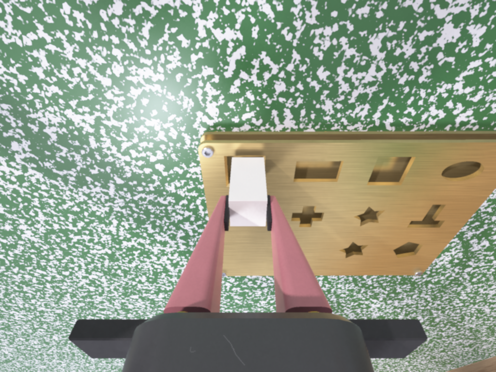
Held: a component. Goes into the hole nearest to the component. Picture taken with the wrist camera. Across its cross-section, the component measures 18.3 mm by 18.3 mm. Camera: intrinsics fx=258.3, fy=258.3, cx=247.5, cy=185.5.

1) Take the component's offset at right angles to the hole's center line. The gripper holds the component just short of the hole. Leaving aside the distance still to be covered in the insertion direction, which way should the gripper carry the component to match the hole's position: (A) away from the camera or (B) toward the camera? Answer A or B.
A

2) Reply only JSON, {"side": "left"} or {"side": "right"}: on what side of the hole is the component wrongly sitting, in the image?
{"side": "right"}

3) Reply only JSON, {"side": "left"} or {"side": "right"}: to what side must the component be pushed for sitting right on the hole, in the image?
{"side": "left"}
